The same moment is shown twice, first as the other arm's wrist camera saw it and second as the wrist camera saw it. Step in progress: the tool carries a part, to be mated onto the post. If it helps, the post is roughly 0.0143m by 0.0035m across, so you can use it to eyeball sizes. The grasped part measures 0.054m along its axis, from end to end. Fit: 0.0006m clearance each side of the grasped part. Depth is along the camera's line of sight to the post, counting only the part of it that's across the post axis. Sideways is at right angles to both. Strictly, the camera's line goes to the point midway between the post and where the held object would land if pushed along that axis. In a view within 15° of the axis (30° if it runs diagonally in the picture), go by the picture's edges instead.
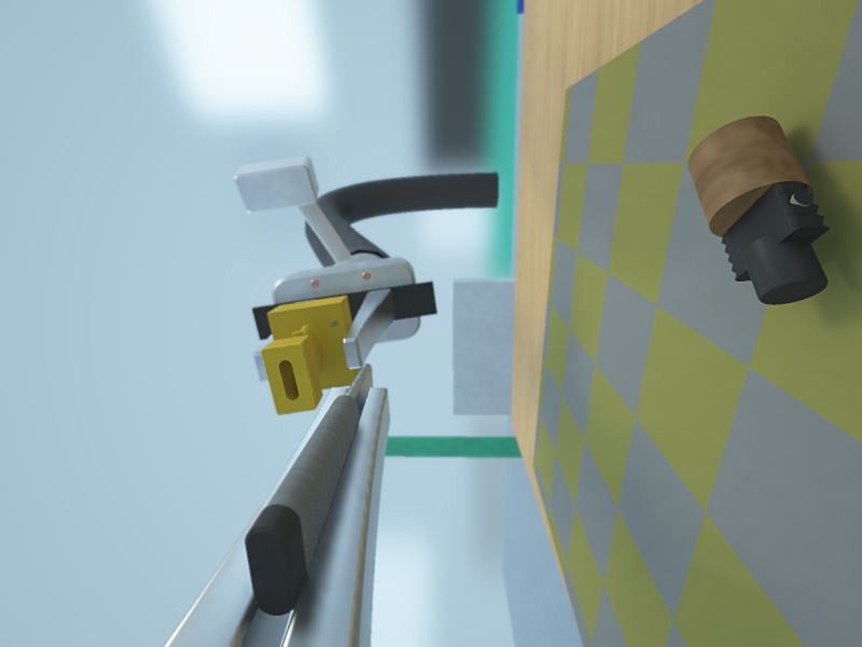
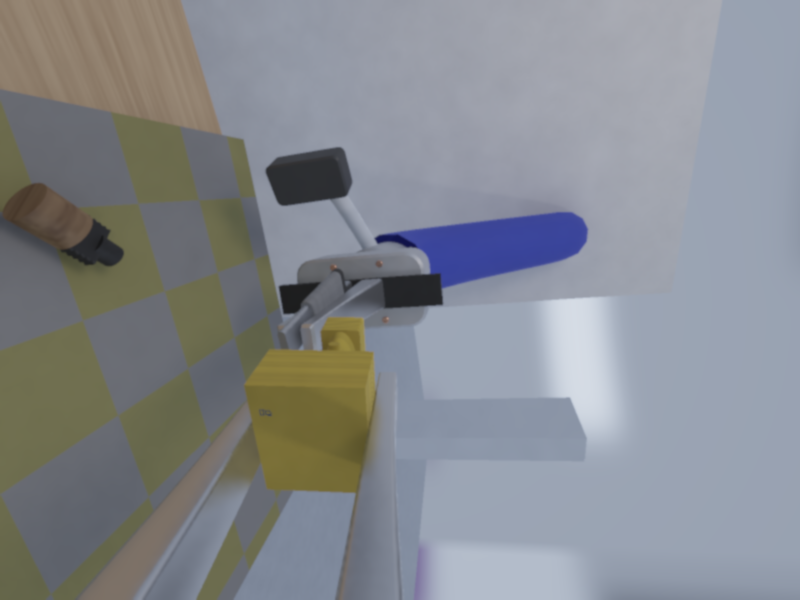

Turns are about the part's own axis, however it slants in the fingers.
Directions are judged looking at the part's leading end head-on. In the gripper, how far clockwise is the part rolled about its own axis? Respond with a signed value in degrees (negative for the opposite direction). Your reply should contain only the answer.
0
